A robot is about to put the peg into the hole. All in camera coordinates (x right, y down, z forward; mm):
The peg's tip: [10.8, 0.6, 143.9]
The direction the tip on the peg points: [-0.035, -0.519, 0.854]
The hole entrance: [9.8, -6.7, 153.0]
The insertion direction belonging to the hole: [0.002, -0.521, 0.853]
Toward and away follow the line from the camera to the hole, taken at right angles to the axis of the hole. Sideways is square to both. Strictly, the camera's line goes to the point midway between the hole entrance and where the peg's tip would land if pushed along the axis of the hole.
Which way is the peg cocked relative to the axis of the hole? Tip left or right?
Left
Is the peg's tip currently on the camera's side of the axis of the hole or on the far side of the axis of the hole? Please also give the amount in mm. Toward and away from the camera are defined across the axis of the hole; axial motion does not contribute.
Far side, 1.6 mm
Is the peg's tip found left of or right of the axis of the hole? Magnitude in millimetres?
Right, 0.8 mm
